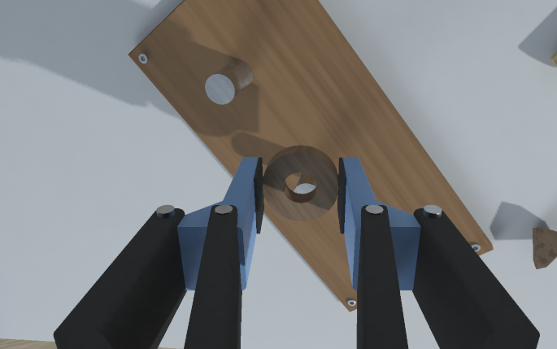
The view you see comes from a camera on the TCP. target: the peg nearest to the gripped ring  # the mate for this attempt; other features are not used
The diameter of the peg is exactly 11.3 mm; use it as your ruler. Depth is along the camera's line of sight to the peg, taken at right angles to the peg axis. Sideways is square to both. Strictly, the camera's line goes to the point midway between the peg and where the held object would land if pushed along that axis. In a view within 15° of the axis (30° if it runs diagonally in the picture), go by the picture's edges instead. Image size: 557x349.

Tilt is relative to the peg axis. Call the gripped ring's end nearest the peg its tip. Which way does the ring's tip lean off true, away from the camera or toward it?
Away
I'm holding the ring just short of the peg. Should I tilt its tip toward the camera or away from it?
Toward the camera.
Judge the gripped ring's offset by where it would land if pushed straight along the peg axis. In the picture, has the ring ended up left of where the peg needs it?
Yes
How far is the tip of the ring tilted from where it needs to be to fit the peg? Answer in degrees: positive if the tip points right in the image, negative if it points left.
-7°
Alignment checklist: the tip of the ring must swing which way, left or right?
right
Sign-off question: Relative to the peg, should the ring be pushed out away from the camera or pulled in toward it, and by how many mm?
Out away from the camera, 10.8 mm
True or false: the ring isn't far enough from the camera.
True
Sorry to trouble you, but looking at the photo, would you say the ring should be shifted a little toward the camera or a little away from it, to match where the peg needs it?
away
